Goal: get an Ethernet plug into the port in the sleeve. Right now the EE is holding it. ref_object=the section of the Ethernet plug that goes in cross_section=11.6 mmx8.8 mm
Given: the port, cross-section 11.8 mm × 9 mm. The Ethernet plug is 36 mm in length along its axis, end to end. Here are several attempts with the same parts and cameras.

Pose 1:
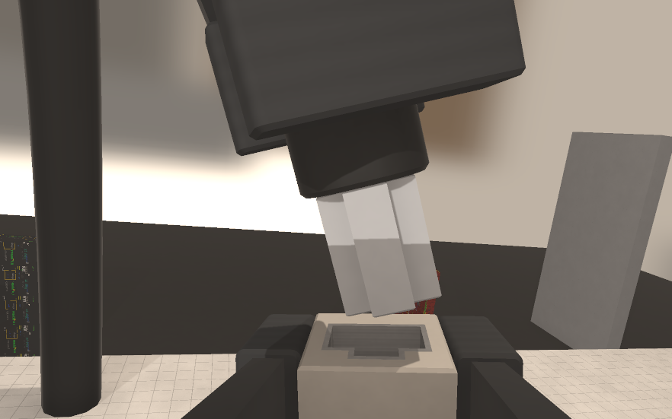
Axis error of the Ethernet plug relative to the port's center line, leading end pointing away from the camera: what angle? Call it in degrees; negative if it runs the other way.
0.0
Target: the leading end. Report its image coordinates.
(392, 298)
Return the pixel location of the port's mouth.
(376, 336)
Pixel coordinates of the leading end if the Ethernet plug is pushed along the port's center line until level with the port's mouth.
(392, 336)
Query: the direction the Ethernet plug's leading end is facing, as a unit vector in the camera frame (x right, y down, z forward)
[0.24, 0.96, 0.15]
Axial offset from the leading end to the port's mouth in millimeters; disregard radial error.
5 mm

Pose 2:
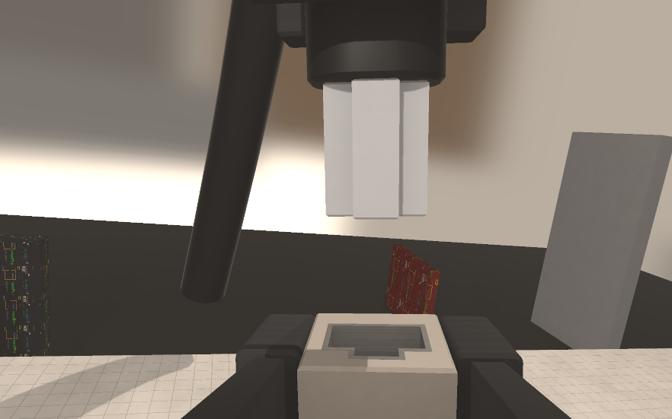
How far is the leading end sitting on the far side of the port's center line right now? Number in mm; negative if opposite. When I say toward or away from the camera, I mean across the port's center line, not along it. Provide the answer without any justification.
0
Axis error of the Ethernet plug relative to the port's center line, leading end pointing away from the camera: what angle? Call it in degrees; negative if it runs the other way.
0.0
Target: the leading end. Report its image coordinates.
(375, 212)
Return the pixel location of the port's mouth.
(376, 336)
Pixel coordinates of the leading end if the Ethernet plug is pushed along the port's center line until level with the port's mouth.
(376, 336)
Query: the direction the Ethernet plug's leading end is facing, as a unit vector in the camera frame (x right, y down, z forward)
[0.01, 0.98, 0.18]
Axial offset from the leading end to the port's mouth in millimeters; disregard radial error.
16 mm

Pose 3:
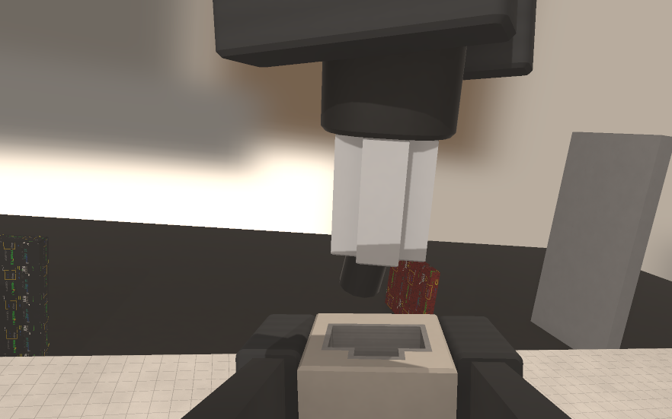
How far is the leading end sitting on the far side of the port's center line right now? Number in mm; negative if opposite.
2
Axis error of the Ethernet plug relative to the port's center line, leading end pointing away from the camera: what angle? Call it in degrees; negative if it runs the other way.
8.7
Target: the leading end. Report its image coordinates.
(378, 249)
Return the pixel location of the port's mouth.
(376, 336)
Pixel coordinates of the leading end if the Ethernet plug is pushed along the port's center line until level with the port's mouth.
(378, 329)
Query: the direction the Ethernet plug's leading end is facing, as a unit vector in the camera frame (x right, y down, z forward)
[-0.05, 0.94, 0.33]
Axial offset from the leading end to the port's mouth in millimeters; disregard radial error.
11 mm

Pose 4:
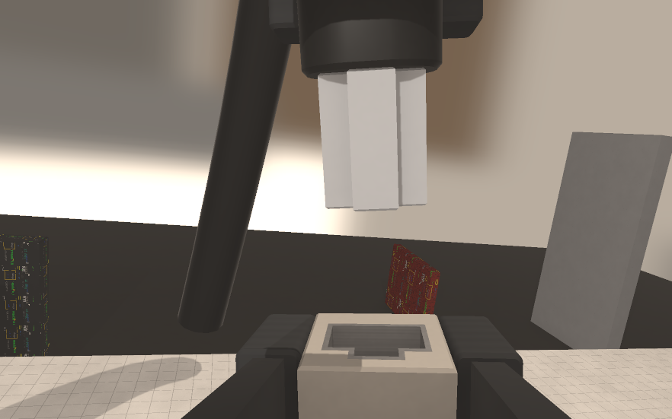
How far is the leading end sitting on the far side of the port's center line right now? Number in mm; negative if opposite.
0
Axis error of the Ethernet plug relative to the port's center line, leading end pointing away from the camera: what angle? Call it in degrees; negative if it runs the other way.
2.9
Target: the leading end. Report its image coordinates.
(375, 202)
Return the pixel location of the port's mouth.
(376, 336)
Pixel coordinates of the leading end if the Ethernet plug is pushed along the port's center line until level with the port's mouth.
(376, 336)
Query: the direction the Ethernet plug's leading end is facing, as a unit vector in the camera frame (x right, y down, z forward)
[0.05, 0.97, 0.22]
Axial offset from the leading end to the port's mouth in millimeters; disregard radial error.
17 mm

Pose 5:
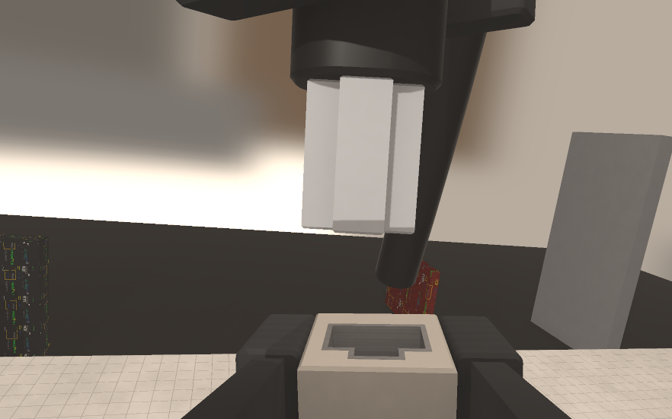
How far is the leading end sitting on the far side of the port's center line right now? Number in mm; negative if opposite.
-6
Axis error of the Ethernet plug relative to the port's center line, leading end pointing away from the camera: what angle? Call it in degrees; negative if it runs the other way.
-4.1
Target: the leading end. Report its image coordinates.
(357, 228)
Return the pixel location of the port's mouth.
(376, 336)
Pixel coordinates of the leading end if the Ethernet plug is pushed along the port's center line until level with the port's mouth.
(358, 358)
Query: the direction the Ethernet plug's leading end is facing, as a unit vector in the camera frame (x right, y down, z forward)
[-0.05, 0.99, 0.11]
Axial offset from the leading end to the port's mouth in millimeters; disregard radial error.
15 mm
